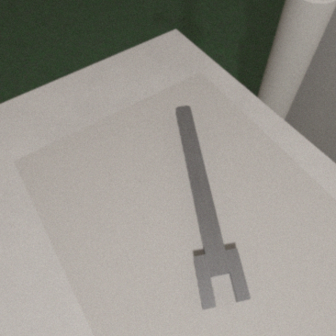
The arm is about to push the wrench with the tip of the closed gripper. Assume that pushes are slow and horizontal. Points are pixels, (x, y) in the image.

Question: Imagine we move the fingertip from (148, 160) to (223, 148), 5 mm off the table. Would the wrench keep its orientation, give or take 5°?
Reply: No.

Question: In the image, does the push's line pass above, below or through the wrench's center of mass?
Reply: Above it

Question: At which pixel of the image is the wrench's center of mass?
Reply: (202, 196)

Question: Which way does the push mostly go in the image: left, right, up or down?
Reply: right
